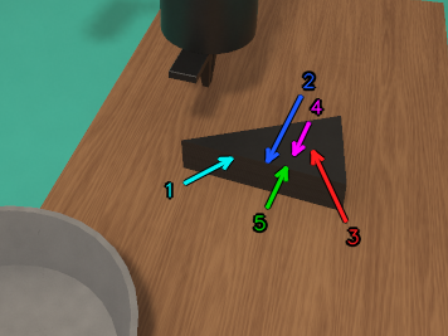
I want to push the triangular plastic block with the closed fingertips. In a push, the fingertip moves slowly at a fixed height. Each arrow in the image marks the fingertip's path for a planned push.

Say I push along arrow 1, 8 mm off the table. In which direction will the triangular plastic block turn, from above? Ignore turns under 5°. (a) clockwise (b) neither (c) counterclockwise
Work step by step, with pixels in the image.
The push goes from (185, 182) to (231, 158).
In the image, it goes mostly right.
The center of mass is at (288, 159). Projected to the push's height, it's at (288, 164).
The push's line passes above the center of mass.
Pushing right, above the center of mass, turns it clockwise.
Answer: a
